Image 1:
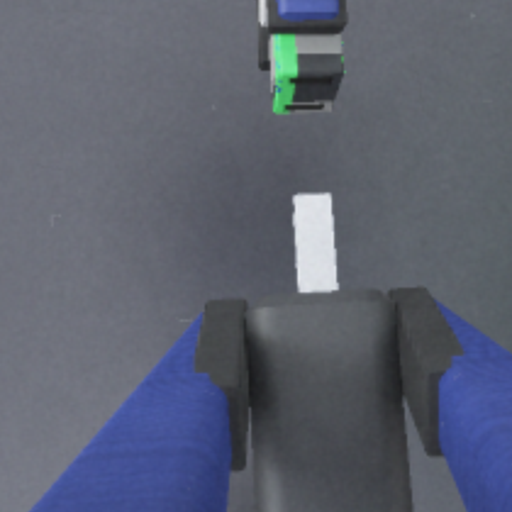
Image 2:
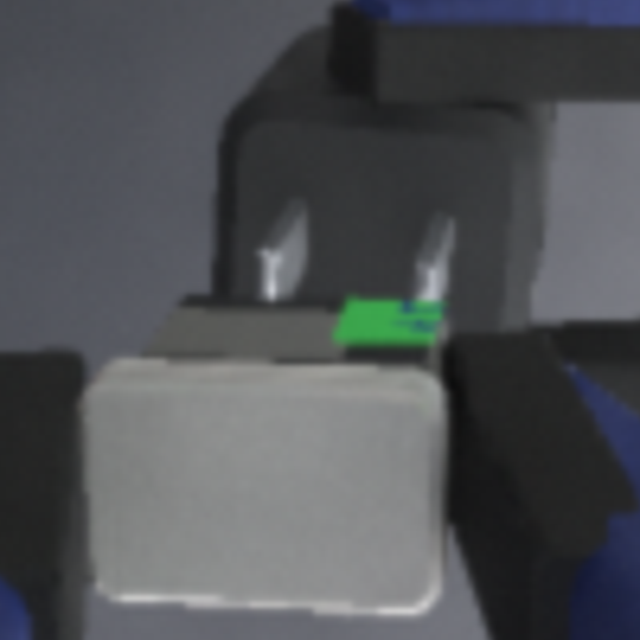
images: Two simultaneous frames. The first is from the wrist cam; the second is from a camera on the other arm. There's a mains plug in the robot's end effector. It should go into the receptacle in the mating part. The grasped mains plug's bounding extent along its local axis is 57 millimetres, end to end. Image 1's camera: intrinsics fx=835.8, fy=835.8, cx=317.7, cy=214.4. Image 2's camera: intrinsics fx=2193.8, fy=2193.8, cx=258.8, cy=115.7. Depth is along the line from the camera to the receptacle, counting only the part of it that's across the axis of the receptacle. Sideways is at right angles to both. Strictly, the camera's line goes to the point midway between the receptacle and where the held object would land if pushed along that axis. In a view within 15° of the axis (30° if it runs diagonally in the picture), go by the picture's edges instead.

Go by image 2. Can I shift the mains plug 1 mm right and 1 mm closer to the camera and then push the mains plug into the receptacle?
Not yet. Turn the mains plug 5° clockwise, as seen from its rear end. Then make that move, and guide it straight in.
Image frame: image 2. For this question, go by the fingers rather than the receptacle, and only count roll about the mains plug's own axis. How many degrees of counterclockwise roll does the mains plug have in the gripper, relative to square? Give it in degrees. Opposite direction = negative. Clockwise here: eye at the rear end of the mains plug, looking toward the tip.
0
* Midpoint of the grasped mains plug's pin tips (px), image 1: x=311, y=203
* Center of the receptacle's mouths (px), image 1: x=307, y=94
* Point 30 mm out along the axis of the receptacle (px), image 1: x=317, y=253
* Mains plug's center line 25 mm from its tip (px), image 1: x=320, y=343
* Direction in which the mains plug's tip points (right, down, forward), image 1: [-0.07, -0.97, 0.24]
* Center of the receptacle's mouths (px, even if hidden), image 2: x=315, y=373
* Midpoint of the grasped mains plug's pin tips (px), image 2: x=343, y=297
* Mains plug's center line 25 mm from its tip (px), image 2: x=379, y=218
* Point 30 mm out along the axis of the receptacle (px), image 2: x=368, y=259
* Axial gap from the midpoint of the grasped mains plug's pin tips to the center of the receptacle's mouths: 21 mm
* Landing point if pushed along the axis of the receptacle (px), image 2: x=303, y=380
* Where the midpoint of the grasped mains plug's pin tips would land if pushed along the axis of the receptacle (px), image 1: x=303, y=96
